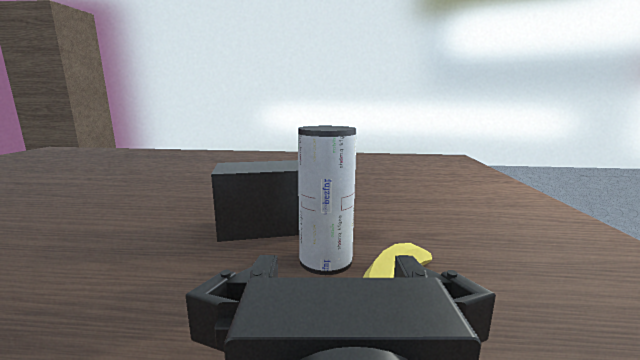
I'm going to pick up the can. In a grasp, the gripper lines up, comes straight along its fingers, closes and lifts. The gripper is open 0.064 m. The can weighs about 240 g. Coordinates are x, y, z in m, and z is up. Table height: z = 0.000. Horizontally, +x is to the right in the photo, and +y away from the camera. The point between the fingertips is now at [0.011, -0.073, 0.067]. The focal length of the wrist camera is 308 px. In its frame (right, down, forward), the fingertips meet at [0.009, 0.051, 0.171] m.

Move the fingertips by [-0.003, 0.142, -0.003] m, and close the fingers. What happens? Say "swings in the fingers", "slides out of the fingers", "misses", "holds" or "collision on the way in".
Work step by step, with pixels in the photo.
Open fingertips: [293, 197] and [357, 197]
Their height above the table: 0.064 m
Way in: clear.
The fingers overlap it by 0.039 m from their tips.
Width at the pads: 0.052 m
Once gripped, the pads press on it head-on.
Weight: about 240 g
Center of mass: [326, 198]
The pads can hold that.
Answer: holds
